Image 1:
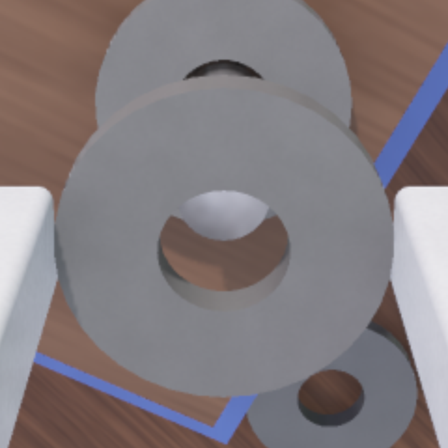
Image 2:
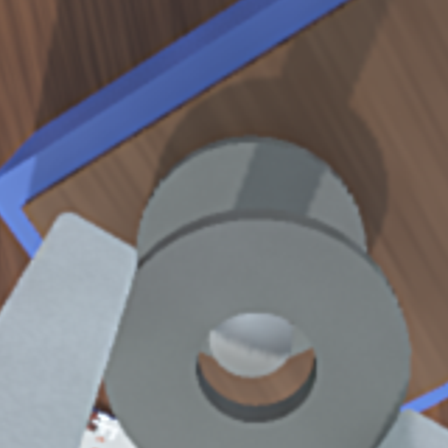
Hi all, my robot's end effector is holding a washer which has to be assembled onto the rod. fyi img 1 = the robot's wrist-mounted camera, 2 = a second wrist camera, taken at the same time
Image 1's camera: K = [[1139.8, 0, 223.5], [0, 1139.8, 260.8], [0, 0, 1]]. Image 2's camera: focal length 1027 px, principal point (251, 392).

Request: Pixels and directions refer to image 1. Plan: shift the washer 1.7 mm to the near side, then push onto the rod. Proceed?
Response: Yes. It's already straight, so go ahead.
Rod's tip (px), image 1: (223, 198)
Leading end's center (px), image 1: (223, 234)
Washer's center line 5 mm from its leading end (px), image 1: (223, 249)
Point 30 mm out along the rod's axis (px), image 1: (223, 293)
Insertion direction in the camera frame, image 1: [0.00, -0.43, 0.90]
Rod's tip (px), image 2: (251, 339)
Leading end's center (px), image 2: (256, 353)
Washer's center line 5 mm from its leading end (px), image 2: (256, 366)
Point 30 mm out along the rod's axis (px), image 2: (251, 425)
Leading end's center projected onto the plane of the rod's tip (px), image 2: (256, 330)
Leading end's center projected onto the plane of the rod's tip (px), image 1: (223, 208)
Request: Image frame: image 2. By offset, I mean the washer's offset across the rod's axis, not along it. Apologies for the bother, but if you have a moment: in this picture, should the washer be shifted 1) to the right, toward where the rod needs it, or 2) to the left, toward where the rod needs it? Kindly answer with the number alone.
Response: 2
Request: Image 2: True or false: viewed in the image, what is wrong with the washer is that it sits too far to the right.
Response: True
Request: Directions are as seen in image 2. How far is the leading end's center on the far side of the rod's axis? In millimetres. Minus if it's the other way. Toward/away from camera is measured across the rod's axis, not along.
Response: -1.5
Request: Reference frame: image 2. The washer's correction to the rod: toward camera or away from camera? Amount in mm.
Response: Away from camera, 1.5 mm.
